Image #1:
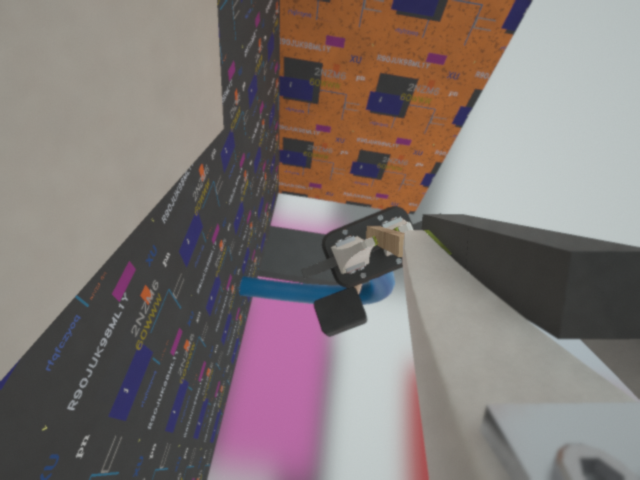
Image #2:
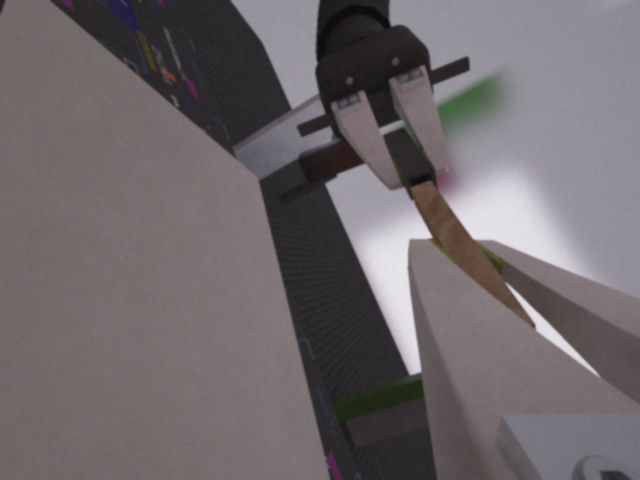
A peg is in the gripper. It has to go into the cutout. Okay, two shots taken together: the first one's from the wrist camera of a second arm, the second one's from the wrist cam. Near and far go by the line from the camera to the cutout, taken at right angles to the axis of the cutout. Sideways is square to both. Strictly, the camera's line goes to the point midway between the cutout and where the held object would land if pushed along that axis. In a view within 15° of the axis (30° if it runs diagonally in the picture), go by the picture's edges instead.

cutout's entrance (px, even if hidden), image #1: [441, 233]
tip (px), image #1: [409, 246]
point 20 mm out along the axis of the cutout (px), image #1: [423, 227]
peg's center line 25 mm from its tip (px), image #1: [394, 241]
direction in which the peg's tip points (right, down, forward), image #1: [0.03, 0.10, -0.99]
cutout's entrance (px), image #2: [422, 184]
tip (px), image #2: [422, 193]
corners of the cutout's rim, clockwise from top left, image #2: [410, 179], [430, 172], [433, 189], [414, 196]
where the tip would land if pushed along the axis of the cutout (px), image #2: [410, 171]
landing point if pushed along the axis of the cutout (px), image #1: [427, 258]
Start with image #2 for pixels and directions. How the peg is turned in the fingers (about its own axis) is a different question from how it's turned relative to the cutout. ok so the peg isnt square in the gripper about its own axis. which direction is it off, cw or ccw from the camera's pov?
ccw
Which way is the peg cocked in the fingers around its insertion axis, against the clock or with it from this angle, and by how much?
Against the clock, 23°
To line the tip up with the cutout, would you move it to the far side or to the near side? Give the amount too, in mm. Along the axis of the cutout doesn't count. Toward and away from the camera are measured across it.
10.4 mm to the far side
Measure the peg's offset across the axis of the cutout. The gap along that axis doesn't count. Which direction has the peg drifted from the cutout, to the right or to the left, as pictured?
It has drifted to the left.
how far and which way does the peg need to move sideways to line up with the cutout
1.8 mm right
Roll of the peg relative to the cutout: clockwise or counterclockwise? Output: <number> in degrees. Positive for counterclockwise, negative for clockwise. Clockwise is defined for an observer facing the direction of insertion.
1
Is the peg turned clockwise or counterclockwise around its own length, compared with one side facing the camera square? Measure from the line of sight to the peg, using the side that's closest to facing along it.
clockwise
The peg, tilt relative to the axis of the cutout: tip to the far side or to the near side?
far side
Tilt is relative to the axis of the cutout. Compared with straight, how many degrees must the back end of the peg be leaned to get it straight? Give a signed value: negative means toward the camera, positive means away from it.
+4°
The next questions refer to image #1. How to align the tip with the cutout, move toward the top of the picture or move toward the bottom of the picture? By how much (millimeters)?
10.5 mm up
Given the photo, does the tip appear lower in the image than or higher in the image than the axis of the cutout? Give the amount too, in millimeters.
10.5 mm lower
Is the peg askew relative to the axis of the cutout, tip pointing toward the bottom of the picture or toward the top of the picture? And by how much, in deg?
4° up
